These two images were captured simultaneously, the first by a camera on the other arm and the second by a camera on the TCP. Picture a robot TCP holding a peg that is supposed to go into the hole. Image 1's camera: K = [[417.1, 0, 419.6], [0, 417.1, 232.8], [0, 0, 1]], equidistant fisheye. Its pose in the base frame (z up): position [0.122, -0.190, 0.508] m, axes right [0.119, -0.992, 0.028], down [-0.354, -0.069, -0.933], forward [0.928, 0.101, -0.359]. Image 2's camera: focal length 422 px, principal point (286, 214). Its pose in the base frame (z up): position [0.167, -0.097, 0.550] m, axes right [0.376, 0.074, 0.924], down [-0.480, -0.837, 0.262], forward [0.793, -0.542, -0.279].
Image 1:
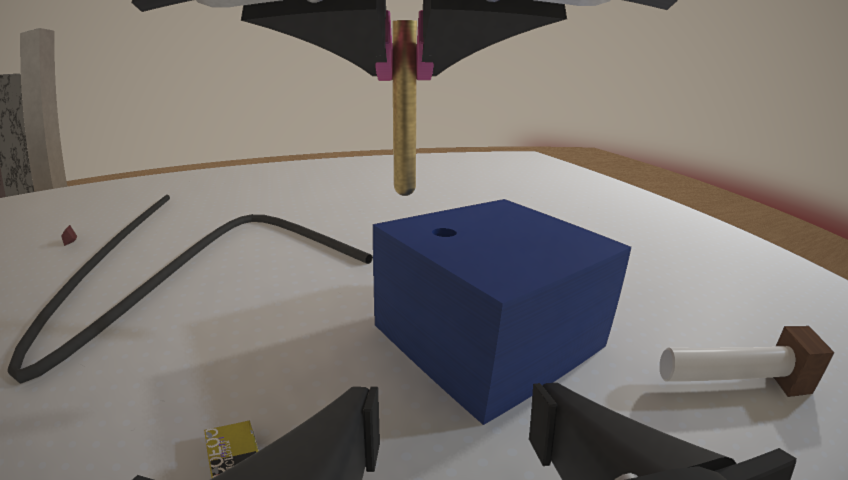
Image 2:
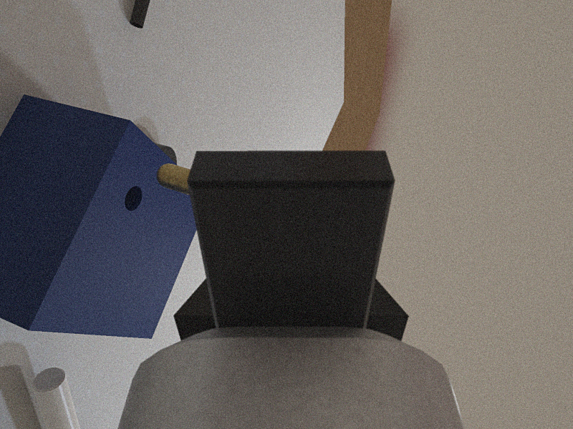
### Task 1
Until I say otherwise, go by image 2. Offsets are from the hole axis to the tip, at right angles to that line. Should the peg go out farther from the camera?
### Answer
Yes

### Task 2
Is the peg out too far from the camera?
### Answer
No

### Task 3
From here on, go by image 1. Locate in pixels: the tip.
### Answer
(405, 195)

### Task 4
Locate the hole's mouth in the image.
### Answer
(444, 232)

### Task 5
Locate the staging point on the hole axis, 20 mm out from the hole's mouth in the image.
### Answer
(446, 183)

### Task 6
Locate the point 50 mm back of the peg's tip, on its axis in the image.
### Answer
(404, 63)

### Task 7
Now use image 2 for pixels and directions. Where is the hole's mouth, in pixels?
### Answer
(133, 198)

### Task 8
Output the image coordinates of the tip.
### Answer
(159, 172)

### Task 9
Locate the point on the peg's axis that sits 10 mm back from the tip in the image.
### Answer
(183, 180)

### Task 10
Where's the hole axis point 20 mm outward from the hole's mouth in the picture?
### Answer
(178, 212)

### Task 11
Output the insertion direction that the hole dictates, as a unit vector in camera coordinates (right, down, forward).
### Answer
[-0.92, -0.26, 0.28]

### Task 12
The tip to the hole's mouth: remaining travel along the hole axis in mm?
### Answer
15 mm

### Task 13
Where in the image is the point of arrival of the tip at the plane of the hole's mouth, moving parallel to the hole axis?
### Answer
(124, 163)

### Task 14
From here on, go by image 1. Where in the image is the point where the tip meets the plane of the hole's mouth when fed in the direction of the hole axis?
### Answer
(404, 231)
